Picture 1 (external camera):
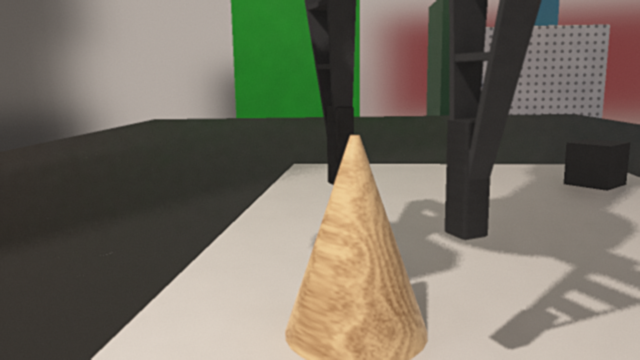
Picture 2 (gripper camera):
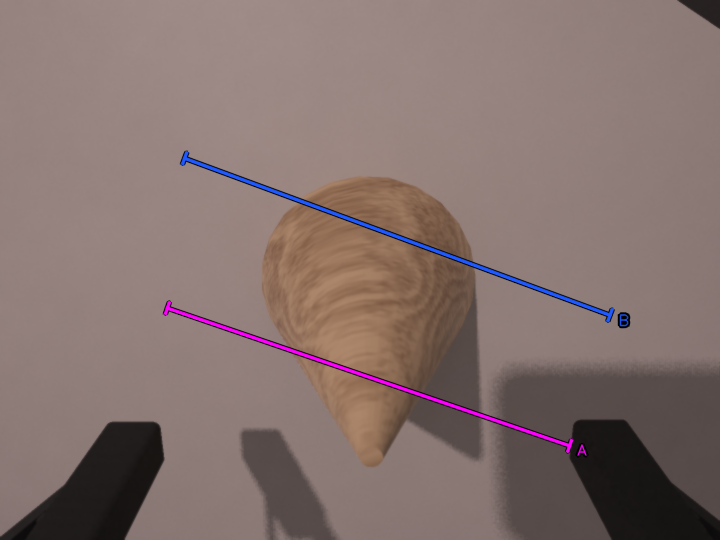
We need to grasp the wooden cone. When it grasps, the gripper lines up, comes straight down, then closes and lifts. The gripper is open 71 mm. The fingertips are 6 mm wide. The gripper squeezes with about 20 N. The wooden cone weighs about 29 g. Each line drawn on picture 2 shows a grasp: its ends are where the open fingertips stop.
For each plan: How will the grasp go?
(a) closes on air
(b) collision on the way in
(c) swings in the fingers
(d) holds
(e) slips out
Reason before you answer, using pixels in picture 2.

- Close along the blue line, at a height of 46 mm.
Open fingertips: (184, 158) and (610, 315)
Way in: clear.
Between the pads: nothing. They close 11 mm to the side of it.
Answer: a
